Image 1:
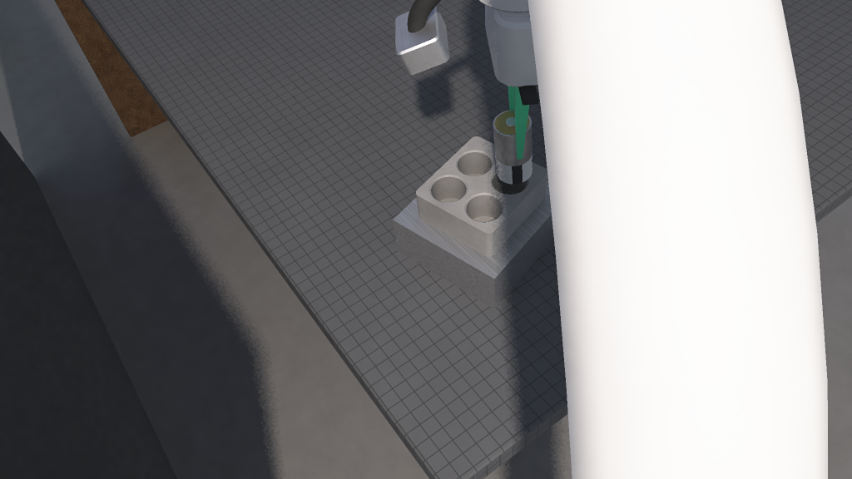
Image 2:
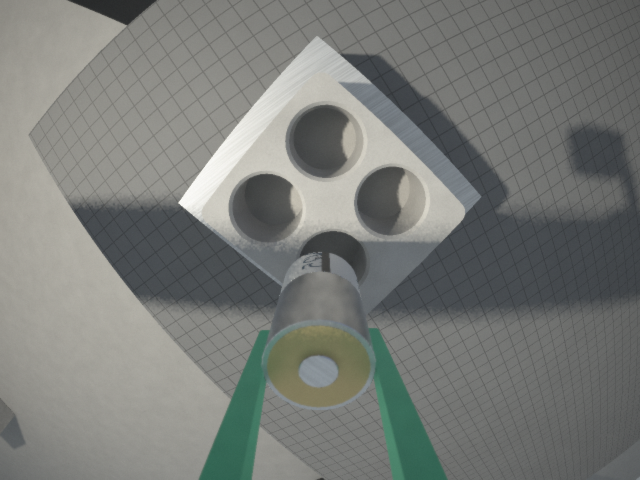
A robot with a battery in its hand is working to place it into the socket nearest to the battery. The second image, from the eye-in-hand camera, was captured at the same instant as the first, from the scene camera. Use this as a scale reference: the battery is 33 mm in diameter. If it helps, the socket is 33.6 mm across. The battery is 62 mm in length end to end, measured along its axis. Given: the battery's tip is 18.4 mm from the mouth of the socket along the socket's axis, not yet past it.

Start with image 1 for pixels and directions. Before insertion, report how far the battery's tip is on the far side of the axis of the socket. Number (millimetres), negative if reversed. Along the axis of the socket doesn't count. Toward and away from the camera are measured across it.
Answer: -6

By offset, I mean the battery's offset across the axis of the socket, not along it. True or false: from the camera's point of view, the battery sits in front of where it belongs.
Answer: True

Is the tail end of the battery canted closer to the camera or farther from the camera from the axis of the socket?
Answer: closer

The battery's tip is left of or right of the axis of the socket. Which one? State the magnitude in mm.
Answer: right, 4 mm

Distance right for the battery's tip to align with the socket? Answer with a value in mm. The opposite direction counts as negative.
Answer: -4

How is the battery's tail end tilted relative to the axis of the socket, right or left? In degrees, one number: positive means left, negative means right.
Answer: 3

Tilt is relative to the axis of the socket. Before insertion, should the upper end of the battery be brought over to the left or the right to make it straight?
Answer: right
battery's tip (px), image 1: (514, 171)
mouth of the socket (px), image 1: (509, 180)
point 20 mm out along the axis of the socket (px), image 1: (510, 165)
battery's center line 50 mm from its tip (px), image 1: (512, 131)
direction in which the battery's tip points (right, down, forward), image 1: [0.13, 0.60, 0.79]
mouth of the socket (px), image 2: (333, 264)
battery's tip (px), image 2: (320, 287)
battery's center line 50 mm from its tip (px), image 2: (319, 349)
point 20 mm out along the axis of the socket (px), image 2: (335, 282)
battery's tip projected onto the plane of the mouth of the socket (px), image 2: (320, 270)
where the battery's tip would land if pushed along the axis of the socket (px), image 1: (513, 184)
